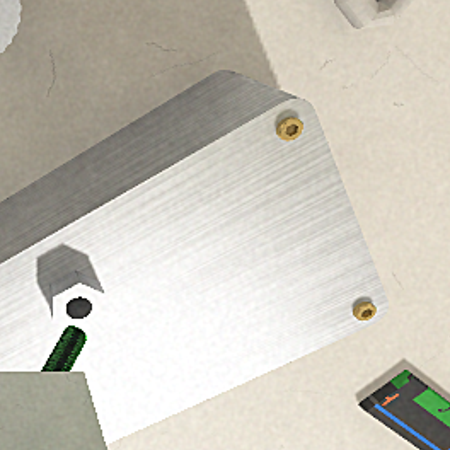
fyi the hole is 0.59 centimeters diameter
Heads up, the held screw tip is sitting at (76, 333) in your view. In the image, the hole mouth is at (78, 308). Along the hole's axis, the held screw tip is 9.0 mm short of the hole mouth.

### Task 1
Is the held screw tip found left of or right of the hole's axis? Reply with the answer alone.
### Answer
Left

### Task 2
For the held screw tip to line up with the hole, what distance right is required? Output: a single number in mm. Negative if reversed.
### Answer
+2

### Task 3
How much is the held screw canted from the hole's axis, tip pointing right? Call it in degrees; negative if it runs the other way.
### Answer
+34

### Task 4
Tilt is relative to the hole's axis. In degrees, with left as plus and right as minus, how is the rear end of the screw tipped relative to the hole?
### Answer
+34°

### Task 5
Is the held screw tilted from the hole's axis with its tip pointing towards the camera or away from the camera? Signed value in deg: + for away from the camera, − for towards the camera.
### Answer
-3

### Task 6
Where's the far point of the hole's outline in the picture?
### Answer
(82, 318)

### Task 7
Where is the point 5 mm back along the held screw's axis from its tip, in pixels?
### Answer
(66, 351)

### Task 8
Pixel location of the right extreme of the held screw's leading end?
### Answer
(87, 335)

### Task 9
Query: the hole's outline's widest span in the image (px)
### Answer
27 px

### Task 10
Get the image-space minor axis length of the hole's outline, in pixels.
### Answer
22 px

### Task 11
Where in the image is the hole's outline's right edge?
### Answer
(92, 304)

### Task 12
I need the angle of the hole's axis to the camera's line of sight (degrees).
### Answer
36 deg

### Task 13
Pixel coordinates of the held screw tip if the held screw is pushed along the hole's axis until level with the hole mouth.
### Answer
(68, 308)

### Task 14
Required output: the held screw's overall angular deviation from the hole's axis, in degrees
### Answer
34 deg
